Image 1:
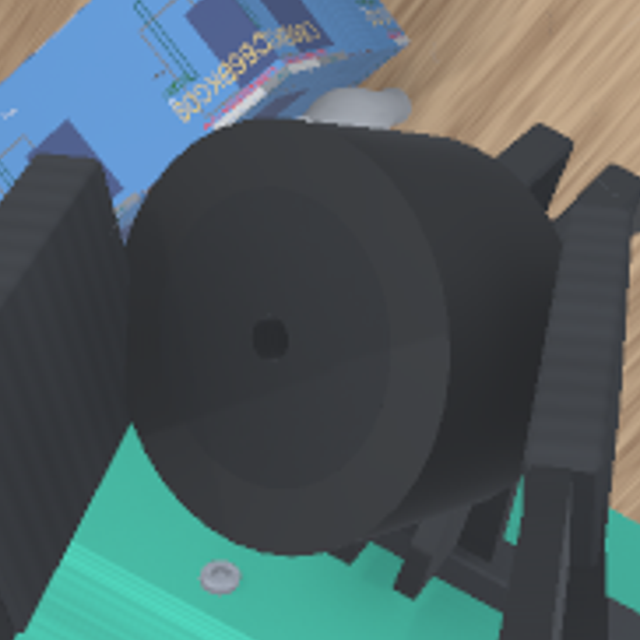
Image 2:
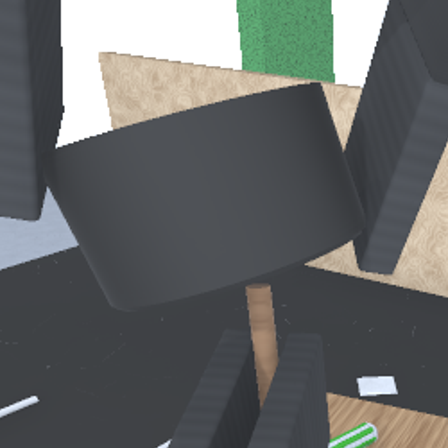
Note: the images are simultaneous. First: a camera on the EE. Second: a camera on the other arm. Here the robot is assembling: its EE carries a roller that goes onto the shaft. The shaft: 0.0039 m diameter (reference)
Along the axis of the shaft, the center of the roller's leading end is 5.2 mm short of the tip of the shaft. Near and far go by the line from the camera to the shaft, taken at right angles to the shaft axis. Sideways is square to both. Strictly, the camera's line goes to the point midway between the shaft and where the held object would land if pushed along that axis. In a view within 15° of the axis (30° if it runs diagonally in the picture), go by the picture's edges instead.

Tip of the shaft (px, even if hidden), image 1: (466, 249)
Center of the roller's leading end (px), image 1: (422, 324)
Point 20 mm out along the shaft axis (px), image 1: (383, 266)
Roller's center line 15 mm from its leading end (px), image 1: (318, 334)
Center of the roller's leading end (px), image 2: (245, 262)
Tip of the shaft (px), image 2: (258, 286)
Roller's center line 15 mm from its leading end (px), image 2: (204, 163)
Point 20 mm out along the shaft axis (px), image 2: (243, 159)
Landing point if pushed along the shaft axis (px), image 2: (249, 296)
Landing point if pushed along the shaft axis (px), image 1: (441, 317)
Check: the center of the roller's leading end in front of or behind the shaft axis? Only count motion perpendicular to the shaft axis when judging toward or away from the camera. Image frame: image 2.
In front
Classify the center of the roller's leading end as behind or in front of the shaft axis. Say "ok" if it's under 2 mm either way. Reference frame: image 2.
In front
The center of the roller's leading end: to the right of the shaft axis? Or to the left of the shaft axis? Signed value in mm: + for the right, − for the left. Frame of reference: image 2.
-1.4
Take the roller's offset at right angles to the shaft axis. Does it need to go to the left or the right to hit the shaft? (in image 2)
right
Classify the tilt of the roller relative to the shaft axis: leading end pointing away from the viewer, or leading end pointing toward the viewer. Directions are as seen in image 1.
Toward
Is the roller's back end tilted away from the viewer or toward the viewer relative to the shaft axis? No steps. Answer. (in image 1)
Away
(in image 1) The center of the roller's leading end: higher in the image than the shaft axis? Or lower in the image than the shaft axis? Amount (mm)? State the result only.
6.4 mm lower
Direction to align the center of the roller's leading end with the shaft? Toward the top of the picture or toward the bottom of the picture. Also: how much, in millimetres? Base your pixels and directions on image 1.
6.4 mm up
